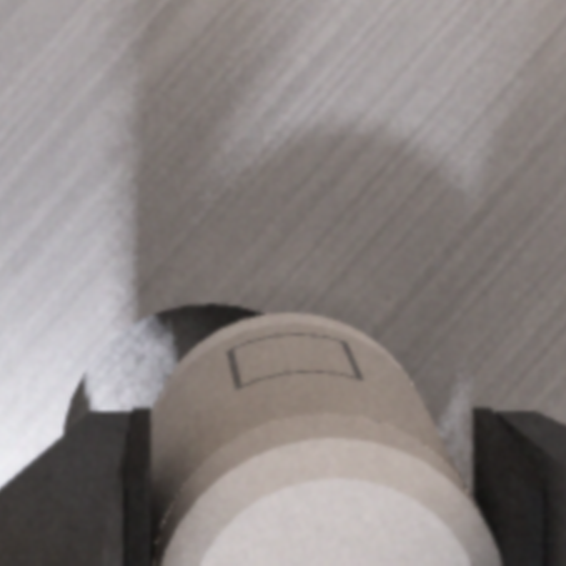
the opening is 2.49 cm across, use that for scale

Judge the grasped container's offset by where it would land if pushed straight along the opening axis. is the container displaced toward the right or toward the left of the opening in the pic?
toward the right

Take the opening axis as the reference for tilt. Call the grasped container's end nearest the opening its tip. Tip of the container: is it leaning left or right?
Left.

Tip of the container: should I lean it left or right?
Right.

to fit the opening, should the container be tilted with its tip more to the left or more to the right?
right

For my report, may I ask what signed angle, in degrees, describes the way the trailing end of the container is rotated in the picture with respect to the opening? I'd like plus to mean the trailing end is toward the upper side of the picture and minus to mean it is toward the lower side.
-5°

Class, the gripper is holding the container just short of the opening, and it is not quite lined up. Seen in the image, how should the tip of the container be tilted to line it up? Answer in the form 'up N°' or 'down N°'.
down 5°

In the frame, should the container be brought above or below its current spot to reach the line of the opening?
Below

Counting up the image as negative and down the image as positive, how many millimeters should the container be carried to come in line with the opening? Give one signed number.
+1.1 mm

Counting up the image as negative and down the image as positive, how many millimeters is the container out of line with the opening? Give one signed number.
-1.1 mm
